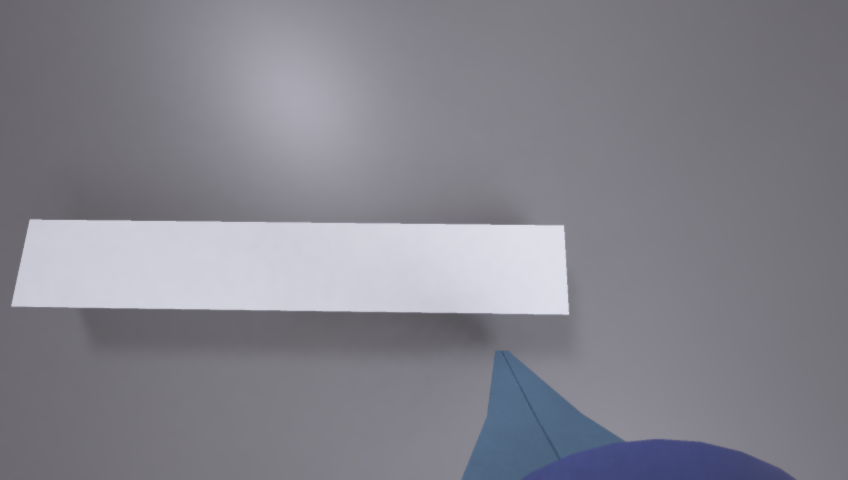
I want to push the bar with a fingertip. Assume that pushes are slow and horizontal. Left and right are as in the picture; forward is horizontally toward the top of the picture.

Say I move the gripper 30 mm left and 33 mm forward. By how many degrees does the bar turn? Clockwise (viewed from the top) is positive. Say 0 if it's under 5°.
-11
